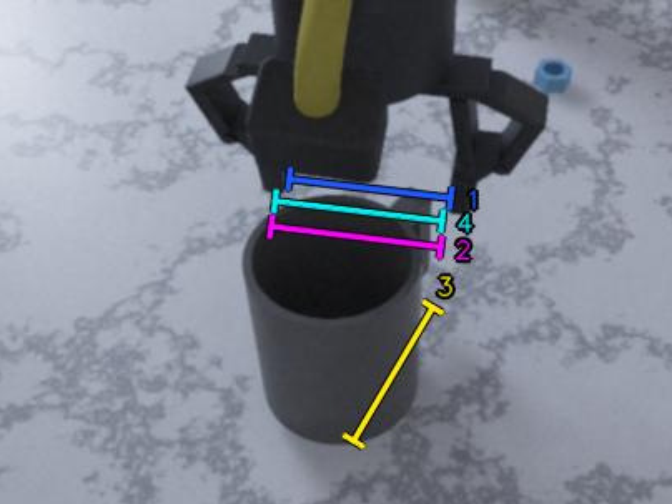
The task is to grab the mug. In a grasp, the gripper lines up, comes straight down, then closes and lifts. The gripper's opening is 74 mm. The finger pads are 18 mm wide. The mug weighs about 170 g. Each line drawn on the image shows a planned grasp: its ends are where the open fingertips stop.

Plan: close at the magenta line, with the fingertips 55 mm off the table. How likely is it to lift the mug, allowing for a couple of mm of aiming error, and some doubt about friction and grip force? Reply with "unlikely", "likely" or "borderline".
likely
